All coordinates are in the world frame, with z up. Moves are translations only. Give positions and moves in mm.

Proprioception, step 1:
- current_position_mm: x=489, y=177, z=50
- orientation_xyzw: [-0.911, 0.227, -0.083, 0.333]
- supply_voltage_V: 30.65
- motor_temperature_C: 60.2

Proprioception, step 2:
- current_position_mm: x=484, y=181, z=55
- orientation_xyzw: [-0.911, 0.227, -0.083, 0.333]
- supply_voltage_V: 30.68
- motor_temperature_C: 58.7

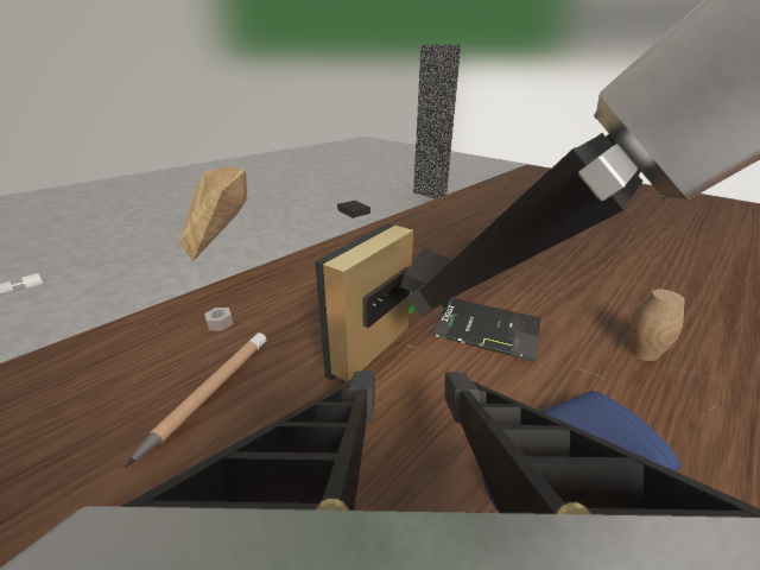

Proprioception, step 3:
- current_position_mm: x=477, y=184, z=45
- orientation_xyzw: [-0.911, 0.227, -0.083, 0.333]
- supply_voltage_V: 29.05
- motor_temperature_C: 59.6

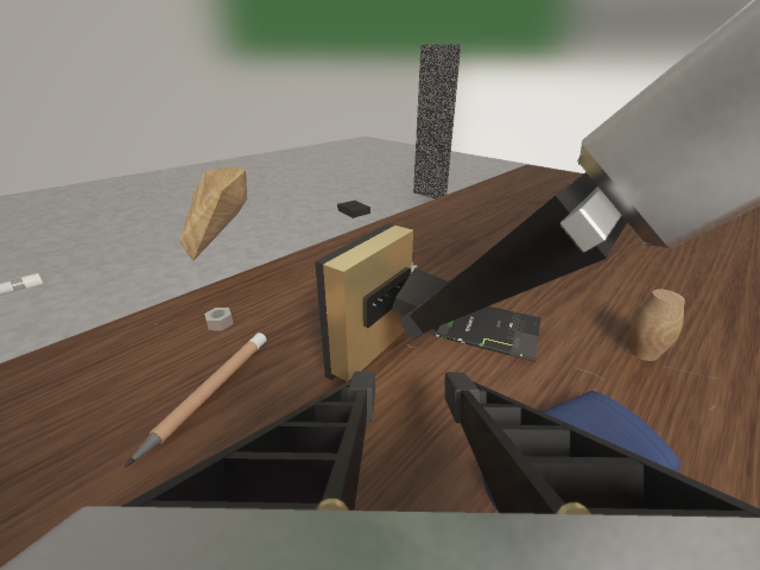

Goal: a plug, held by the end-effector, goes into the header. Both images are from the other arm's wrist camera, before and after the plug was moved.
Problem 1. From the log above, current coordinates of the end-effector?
x=477, y=184, z=45
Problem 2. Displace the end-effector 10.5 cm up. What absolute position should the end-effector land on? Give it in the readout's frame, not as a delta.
x=477, y=184, z=150
